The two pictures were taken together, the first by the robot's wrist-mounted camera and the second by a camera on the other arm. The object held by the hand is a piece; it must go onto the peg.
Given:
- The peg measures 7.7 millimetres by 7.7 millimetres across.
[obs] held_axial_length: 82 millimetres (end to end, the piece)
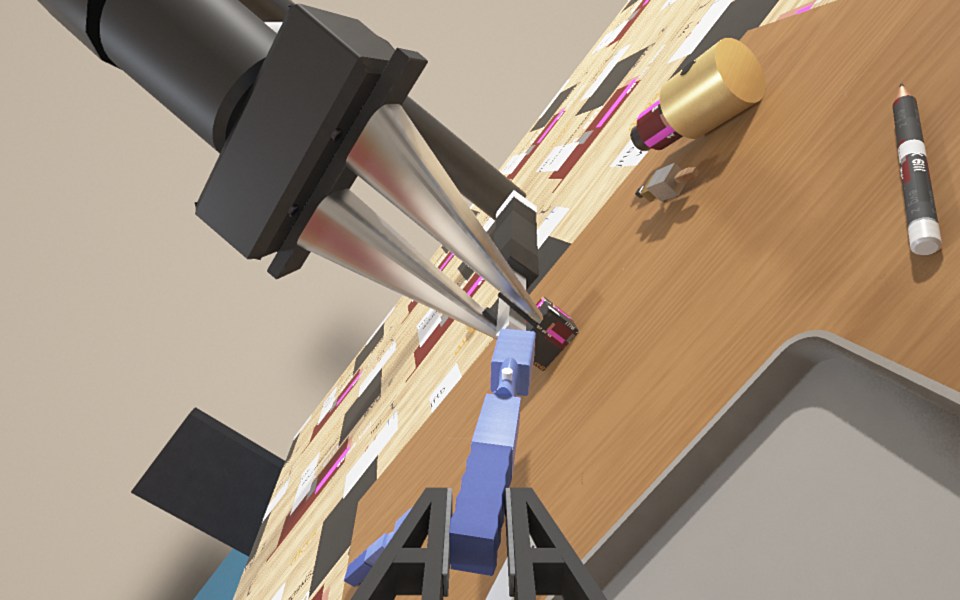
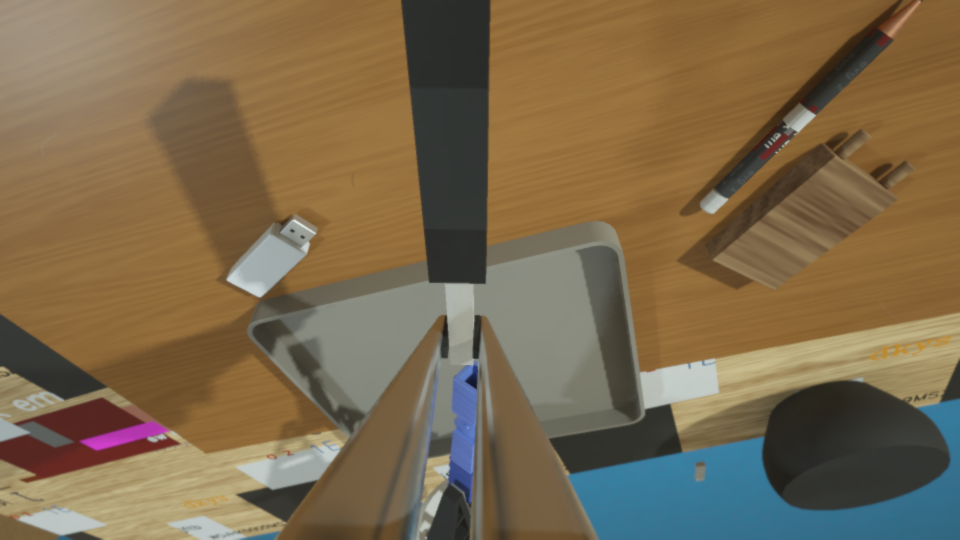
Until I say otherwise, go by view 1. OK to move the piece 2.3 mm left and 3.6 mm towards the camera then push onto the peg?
No. That move goes the wrong way. Swing the piece's rear end 6 degrees right, pivoting on its leading end. Twist it 35 degrees clockwise, as seen from its rear end. Move the piece 2.3 mm left and 3.6 mm away from the camera. Then slide it straight on.
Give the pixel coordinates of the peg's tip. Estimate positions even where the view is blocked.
(510, 334)
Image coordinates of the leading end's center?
(517, 344)
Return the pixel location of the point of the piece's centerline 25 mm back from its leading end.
(507, 390)
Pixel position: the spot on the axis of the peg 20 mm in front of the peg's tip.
(509, 367)
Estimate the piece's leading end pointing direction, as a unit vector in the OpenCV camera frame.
[0.18, -0.47, 0.87]
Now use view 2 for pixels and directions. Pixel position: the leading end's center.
(475, 376)
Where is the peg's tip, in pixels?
(462, 356)
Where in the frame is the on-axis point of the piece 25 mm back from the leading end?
(471, 417)
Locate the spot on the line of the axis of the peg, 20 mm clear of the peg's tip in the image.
(463, 388)
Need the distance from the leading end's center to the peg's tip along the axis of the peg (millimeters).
11.7
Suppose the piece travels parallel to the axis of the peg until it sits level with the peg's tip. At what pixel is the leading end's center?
(475, 357)
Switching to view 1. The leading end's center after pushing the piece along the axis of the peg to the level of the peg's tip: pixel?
(517, 326)
